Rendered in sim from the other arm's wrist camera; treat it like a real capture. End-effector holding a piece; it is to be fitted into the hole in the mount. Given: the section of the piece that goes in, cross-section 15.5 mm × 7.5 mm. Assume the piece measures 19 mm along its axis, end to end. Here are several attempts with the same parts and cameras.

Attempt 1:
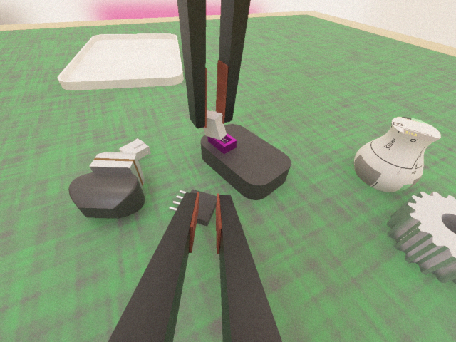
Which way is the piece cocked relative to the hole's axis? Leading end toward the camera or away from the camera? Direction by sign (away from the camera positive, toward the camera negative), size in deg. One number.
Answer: -1
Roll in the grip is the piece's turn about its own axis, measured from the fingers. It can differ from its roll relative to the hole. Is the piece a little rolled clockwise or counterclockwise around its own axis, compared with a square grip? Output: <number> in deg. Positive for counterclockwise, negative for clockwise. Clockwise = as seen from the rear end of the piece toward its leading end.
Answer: 24
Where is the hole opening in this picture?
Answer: [222, 137]

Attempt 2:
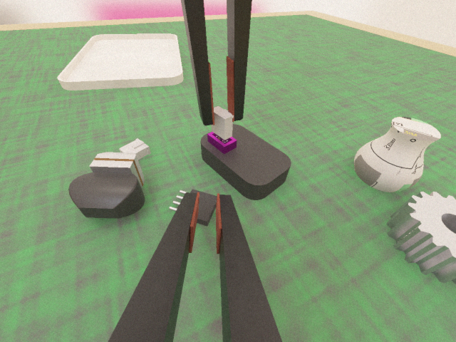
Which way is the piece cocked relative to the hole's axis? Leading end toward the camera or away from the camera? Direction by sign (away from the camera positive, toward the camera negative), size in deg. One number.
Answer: 0
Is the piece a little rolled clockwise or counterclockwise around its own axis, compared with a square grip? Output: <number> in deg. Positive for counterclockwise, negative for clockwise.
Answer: 26
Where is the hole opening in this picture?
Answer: [222, 137]
